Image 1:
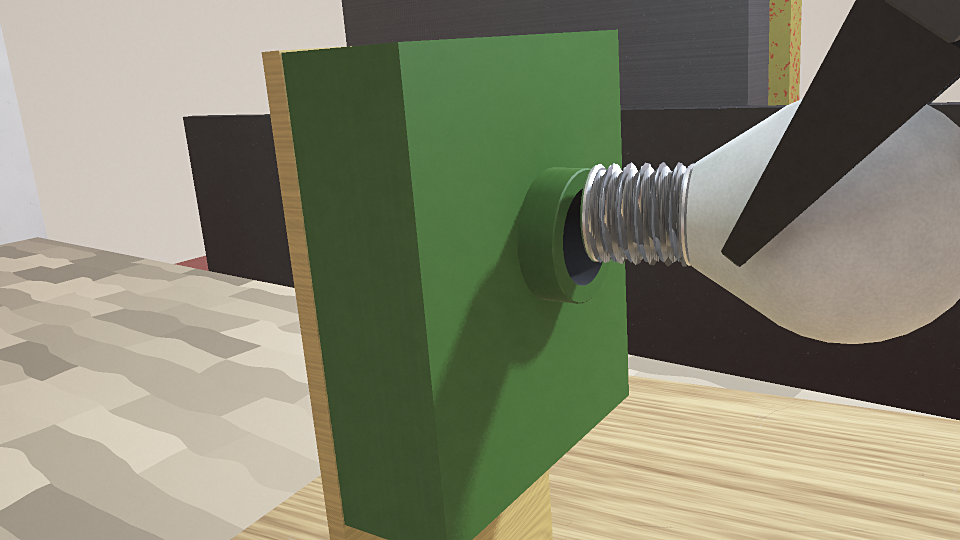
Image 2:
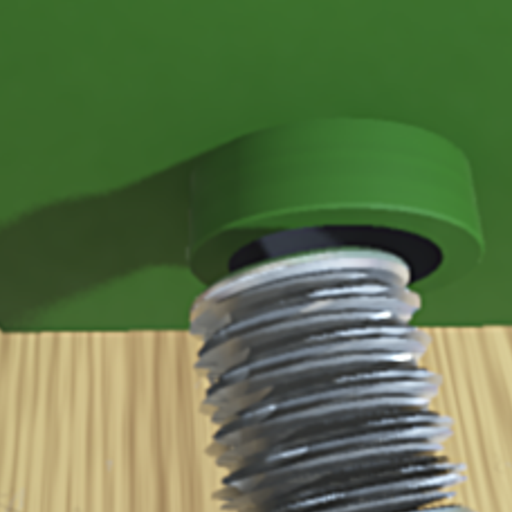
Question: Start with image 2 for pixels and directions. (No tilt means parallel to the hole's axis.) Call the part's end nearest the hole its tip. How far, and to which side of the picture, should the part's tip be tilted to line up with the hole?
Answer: 9° to the right
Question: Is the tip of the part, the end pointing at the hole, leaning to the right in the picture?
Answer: No
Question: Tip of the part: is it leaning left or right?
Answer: Left.
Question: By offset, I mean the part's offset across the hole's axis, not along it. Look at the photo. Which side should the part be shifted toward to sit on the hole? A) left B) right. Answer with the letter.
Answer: B
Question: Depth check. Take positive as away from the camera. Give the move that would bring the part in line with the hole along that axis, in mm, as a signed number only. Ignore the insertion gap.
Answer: +8.1
